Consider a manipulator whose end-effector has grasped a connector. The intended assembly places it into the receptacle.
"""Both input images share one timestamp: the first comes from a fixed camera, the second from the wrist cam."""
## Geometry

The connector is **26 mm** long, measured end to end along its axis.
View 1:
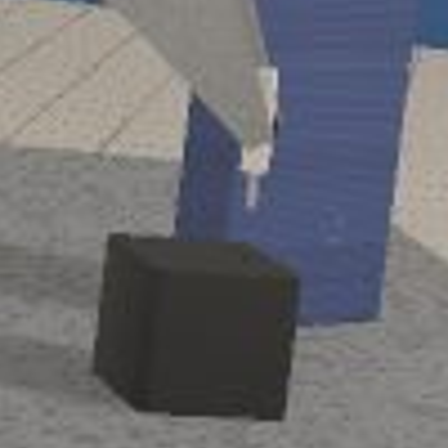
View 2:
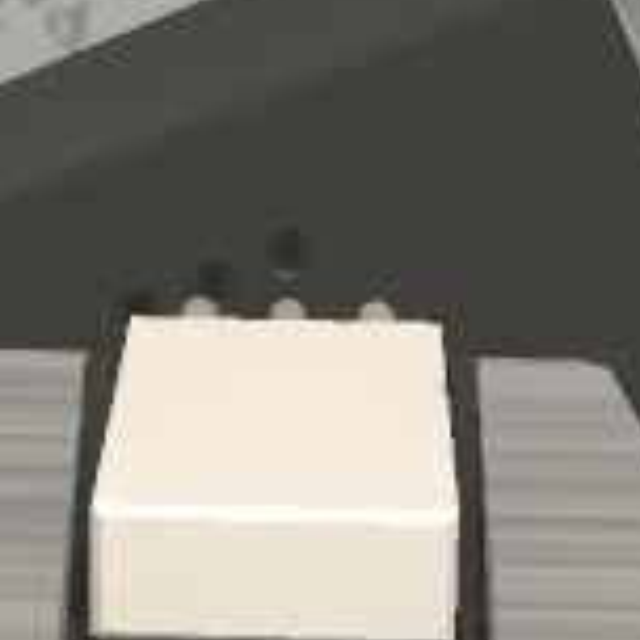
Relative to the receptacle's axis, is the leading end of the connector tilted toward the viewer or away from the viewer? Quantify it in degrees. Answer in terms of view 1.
Toward, 1 degree
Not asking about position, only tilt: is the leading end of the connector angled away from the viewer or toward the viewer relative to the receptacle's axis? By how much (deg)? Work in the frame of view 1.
Toward, 1 degree
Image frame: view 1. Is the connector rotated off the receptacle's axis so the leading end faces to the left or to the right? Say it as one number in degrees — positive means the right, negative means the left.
1
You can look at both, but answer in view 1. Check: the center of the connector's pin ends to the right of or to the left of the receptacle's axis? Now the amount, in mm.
Right, 1.5 mm
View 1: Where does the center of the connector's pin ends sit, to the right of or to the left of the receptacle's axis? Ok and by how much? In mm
Right, 1.5 mm
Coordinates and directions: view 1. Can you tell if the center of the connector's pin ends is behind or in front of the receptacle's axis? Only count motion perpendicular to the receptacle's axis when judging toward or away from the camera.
In front
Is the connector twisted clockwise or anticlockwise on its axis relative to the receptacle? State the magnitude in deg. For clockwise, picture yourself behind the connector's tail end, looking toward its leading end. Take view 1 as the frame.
Clockwise, 24 degrees
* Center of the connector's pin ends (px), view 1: (251, 206)
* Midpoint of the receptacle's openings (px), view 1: (237, 254)
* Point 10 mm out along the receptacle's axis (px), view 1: (243, 202)
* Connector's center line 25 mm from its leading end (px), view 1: (264, 75)
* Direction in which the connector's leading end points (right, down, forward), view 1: [-0.09, 0.99, 0.08]
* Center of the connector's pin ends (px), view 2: (287, 315)
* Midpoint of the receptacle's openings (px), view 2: (213, 284)
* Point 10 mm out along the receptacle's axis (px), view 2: (208, 355)
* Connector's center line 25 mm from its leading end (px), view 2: (274, 564)
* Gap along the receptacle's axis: 10.1 mm
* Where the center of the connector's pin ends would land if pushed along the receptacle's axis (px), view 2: (287, 246)
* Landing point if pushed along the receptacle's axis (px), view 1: (244, 258)
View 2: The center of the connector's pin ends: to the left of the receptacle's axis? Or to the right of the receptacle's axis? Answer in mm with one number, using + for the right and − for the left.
3.1
